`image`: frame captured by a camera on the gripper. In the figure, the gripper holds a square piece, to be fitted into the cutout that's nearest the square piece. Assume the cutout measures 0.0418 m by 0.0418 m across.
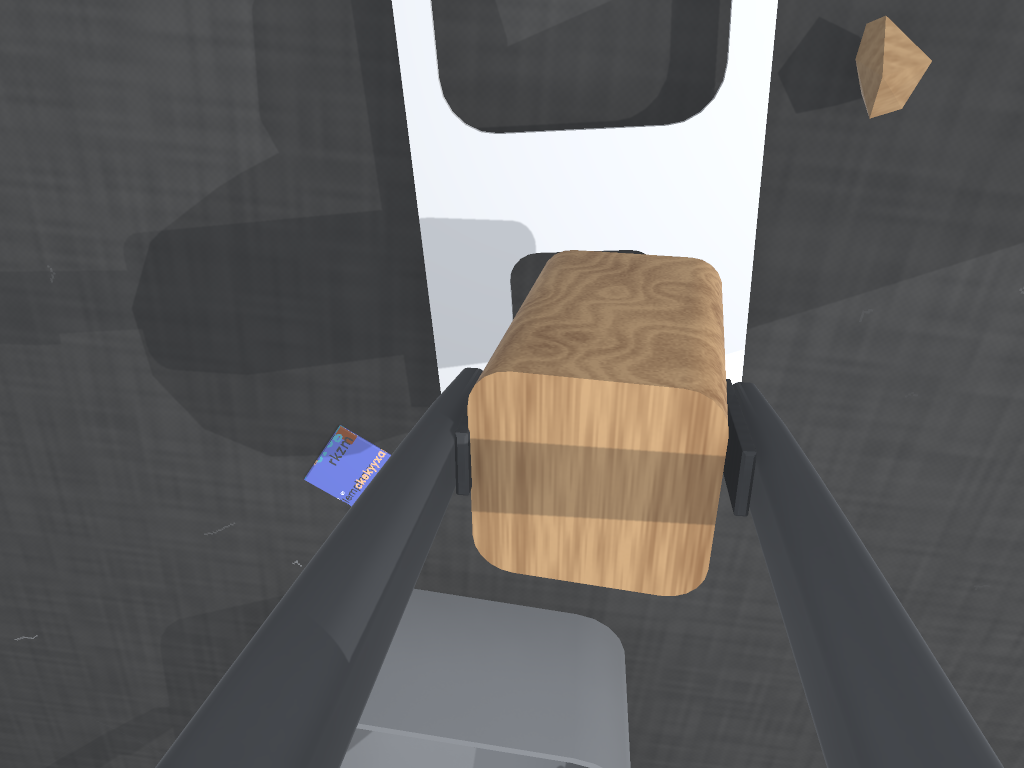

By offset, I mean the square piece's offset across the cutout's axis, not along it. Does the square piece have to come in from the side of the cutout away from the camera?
No
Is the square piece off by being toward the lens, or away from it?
Toward the lens, 14.8 mm.
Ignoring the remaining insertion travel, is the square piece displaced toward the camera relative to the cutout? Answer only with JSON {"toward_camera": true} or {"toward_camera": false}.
{"toward_camera": true}
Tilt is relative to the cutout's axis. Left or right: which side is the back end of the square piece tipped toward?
Left
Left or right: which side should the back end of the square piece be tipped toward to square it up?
Right
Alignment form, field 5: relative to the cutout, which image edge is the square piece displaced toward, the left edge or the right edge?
Right edge
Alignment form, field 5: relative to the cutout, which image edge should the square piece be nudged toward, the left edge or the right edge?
Left edge
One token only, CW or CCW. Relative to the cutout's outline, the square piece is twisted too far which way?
CW
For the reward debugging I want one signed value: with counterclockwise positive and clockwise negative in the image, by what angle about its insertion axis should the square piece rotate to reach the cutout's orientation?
3°
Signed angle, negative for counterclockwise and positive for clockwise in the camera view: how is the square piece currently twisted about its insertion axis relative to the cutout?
3°
